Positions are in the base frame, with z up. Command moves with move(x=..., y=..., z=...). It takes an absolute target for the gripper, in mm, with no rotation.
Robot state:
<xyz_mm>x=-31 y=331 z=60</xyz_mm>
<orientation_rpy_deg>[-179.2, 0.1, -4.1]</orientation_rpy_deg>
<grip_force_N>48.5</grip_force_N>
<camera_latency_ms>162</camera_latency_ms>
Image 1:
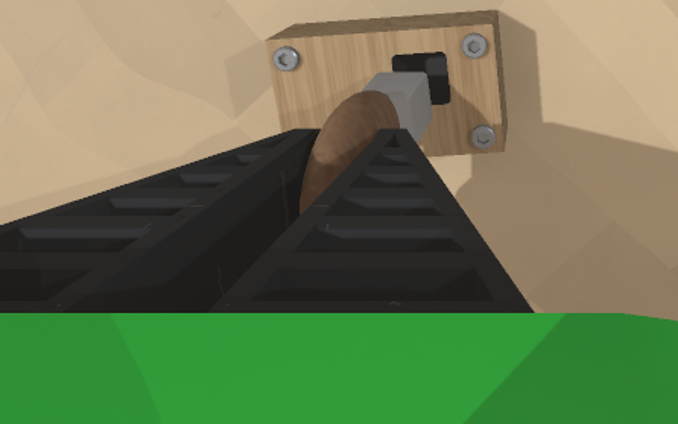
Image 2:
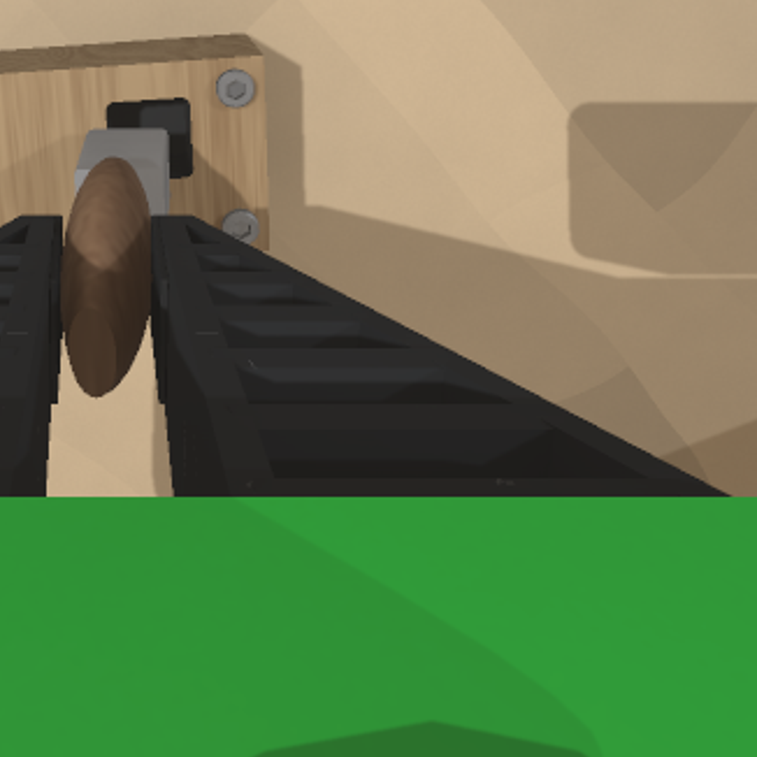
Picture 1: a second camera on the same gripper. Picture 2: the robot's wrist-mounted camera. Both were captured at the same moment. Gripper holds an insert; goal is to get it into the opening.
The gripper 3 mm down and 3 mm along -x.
move(x=-34, y=331, z=57)
